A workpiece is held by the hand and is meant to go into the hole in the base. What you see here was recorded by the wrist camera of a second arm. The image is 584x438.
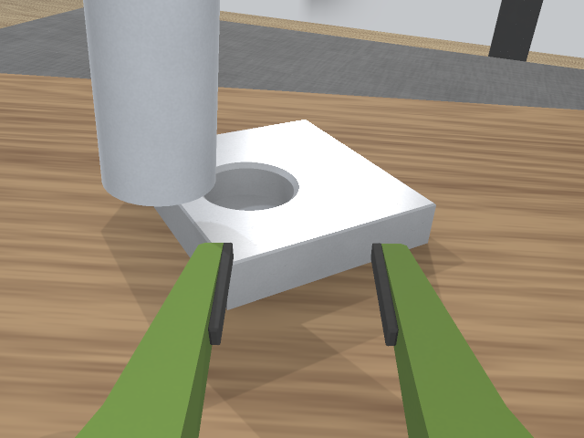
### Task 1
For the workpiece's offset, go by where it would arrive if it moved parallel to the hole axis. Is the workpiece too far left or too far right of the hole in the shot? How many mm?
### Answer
Left, 31.2 mm
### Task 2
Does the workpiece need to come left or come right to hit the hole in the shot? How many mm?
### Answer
Right, 31.2 mm
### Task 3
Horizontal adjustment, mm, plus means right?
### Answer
31.2 mm
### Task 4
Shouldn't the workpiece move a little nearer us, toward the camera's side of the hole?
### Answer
No
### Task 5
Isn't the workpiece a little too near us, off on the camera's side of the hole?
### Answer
Yes
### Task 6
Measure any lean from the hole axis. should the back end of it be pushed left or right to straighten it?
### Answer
left
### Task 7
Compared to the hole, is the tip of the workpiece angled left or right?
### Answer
Left.
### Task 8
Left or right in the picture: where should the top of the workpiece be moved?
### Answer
Left
